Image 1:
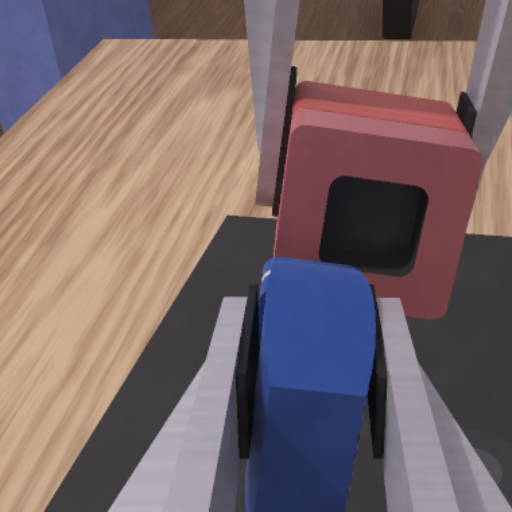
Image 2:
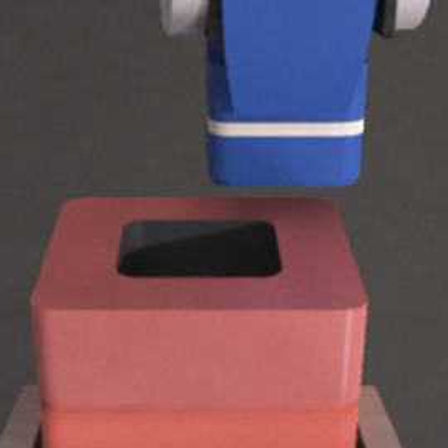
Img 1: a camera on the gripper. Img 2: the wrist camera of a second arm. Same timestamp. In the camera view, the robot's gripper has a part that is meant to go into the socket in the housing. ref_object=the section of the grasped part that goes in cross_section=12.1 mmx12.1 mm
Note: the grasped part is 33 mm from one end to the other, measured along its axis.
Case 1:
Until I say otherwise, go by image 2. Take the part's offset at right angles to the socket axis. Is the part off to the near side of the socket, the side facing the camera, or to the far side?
far

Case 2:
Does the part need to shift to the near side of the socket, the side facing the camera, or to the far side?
near

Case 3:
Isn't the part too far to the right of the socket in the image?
Yes

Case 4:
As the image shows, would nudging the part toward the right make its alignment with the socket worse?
Yes

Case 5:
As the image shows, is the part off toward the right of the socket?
Yes
